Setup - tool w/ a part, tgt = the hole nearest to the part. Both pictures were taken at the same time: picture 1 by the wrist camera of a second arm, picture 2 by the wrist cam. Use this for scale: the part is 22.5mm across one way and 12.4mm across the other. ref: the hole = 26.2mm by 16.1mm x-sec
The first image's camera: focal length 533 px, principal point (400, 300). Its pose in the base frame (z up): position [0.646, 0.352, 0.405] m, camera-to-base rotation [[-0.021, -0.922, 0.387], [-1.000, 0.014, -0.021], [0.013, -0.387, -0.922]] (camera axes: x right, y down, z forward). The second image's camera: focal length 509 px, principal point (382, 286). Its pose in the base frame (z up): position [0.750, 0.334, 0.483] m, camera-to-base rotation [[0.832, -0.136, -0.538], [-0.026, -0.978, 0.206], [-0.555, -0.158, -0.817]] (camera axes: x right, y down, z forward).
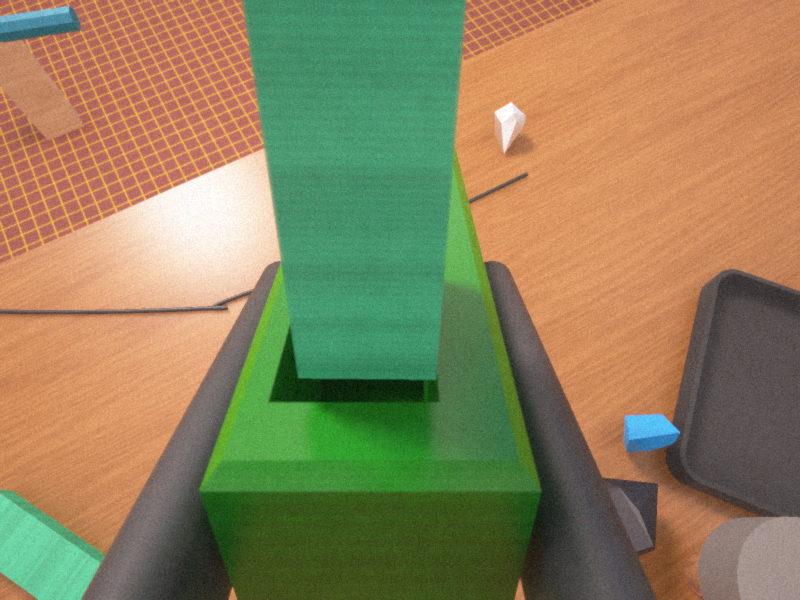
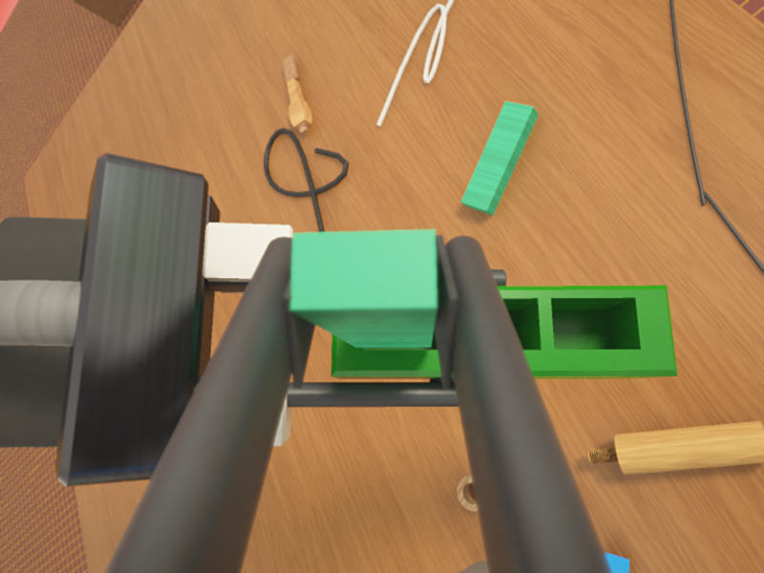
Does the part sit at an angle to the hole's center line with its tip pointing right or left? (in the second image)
right
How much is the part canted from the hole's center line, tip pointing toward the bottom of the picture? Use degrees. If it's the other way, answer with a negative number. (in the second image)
-1
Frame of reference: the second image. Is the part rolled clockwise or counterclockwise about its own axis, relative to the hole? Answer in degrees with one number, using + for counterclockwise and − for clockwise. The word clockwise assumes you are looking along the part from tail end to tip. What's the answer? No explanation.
0
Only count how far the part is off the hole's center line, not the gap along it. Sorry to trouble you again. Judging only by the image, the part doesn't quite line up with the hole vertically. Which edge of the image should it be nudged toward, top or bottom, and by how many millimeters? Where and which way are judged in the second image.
Top, 1.4 mm
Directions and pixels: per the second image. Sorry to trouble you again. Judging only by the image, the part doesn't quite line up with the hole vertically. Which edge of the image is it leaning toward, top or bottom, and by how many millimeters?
Bottom, 1.4 mm
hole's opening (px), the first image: (362, 318)
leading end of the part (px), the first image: (372, 303)
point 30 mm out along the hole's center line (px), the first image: (347, 25)
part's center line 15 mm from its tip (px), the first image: (369, 172)
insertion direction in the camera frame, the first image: [0.00, 0.82, 0.57]
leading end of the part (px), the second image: (393, 327)
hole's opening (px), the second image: (399, 324)
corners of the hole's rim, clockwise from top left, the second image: (358, 299), (441, 298), (442, 350), (357, 350)
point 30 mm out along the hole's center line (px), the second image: (401, 308)
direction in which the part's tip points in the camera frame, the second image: [0.08, 0.19, 0.98]
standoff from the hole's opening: 3.6 mm
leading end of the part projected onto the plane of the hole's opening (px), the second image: (393, 328)
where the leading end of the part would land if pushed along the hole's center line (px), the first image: (373, 329)
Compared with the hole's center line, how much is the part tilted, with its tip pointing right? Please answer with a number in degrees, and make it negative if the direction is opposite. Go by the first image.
-1
